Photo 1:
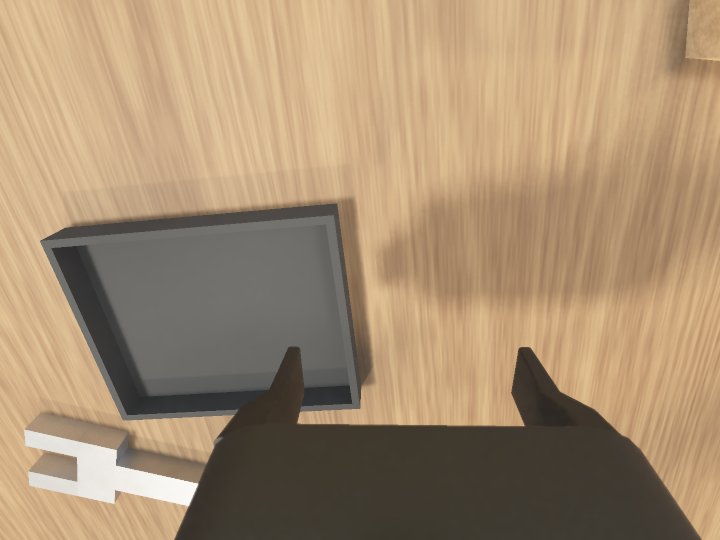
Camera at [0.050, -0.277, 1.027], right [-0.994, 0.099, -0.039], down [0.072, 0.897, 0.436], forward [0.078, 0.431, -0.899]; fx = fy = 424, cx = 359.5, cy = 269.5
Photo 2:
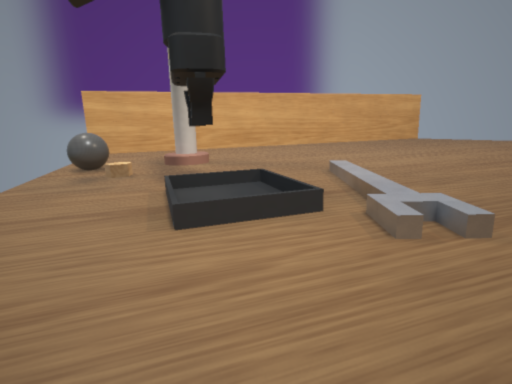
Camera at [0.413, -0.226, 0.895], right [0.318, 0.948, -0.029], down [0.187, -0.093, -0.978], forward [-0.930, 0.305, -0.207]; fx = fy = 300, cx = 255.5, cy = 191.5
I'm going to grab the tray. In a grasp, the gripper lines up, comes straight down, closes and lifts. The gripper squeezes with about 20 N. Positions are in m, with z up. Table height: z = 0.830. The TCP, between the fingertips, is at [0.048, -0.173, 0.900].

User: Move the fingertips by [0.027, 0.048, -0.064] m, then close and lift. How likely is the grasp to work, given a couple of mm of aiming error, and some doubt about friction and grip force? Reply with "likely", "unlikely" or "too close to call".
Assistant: likely

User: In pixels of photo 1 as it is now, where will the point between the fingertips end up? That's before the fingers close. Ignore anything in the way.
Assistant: [356, 368]

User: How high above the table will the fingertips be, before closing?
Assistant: 0.007 m
